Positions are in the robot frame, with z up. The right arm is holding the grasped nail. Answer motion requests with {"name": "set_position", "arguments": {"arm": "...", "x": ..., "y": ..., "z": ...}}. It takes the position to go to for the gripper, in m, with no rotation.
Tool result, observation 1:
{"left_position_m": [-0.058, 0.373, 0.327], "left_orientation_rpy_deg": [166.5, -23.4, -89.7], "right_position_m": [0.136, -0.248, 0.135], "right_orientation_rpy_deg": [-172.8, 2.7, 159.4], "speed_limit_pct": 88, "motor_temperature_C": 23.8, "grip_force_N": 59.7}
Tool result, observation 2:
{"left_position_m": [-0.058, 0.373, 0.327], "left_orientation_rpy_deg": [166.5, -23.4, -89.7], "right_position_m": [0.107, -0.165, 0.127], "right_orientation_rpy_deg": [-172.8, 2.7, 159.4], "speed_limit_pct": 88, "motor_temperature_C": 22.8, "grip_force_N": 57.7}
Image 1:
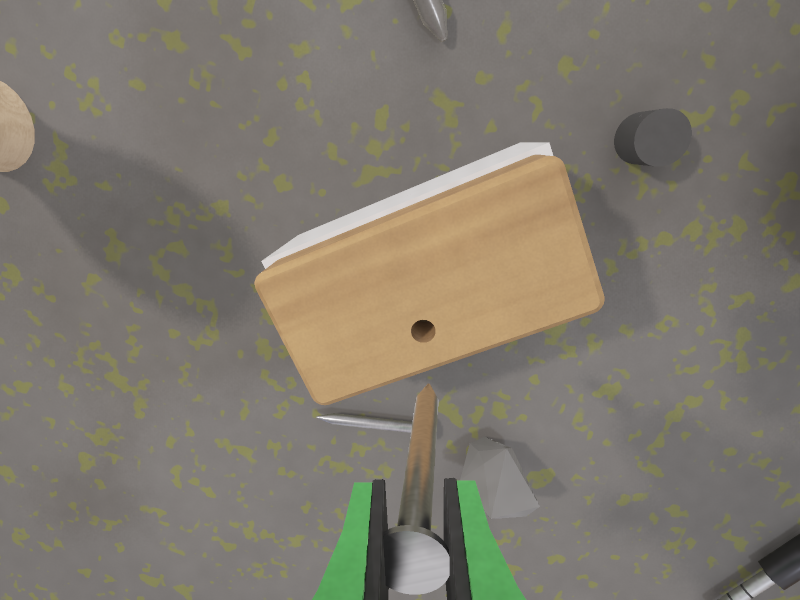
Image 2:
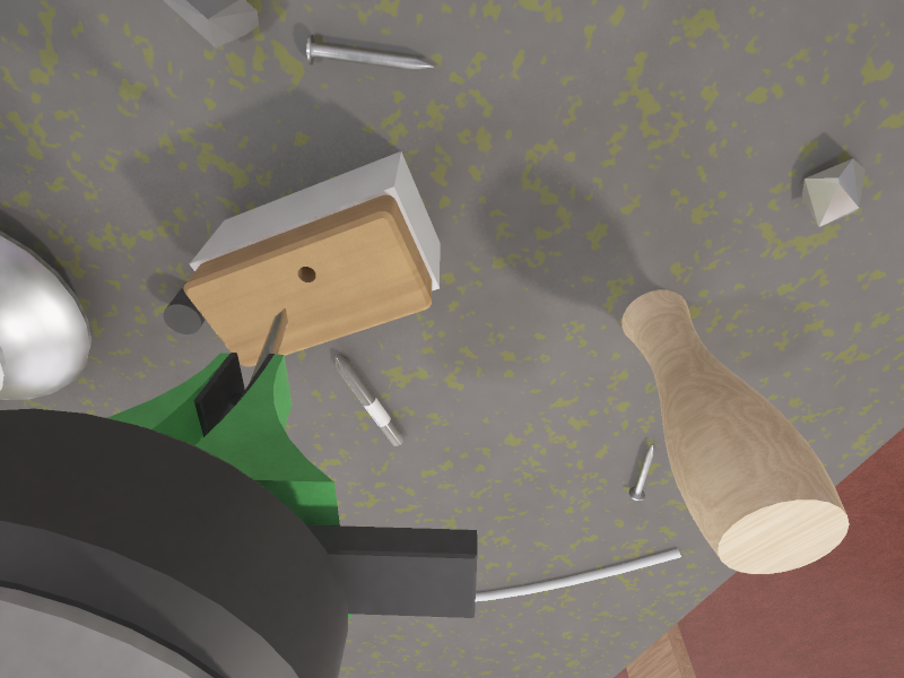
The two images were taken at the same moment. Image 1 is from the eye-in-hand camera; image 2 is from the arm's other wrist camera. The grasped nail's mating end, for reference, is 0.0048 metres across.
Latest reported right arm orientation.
[-172.8, 2.7, 159.4]
